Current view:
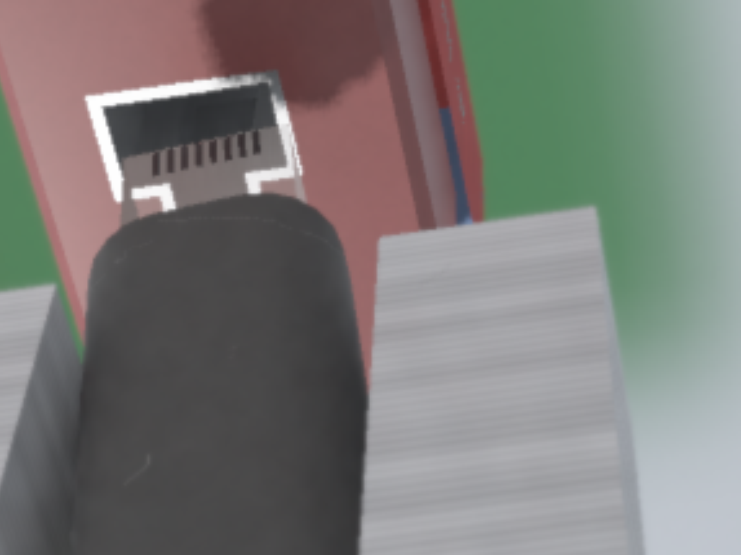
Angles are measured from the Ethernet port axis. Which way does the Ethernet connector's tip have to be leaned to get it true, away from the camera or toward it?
Toward
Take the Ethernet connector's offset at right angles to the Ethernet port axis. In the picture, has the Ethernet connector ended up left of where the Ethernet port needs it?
No
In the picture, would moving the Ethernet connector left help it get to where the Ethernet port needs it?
Yes
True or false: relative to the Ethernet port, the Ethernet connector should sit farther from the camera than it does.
True
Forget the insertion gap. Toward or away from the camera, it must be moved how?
Away from the camera
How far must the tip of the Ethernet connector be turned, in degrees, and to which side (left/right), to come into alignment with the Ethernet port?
6 degrees, right
